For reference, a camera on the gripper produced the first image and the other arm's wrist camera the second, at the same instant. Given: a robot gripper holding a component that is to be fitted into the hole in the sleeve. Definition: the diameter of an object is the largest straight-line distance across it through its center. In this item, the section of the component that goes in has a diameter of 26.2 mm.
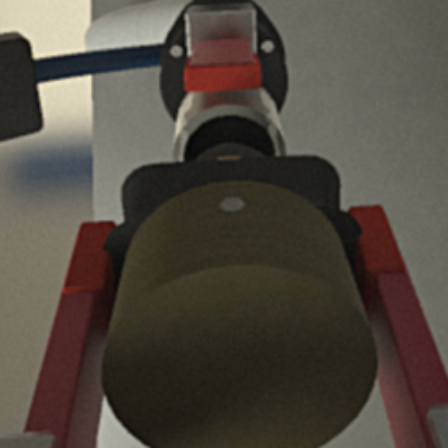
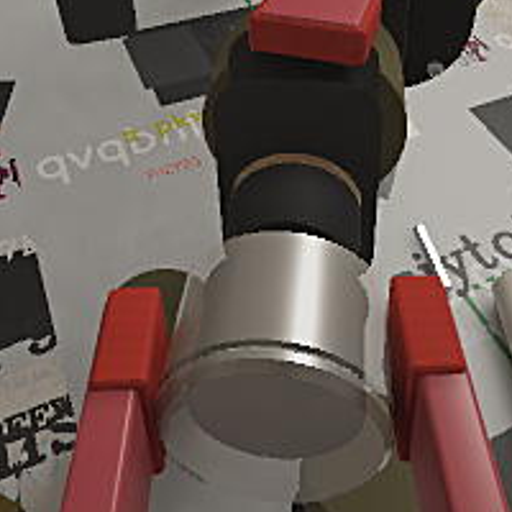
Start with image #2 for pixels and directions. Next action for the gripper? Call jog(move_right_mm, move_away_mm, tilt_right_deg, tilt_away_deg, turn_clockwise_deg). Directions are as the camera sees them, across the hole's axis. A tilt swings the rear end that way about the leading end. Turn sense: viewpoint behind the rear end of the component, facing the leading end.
jog(0.0, 0.0, 0, 0, 0)

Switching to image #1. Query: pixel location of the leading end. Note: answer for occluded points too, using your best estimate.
[230, 174]

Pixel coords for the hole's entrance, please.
[229, 156]

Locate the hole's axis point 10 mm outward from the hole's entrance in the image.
[230, 174]

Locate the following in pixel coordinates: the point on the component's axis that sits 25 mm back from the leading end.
[233, 232]

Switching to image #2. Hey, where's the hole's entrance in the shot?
[285, 304]

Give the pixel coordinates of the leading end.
[289, 261]

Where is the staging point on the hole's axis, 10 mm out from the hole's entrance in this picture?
[290, 259]

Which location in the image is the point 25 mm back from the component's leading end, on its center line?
[299, 170]

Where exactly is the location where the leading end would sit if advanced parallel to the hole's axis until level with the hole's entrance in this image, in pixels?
[285, 304]

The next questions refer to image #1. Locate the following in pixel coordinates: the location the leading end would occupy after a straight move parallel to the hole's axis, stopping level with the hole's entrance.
[229, 156]
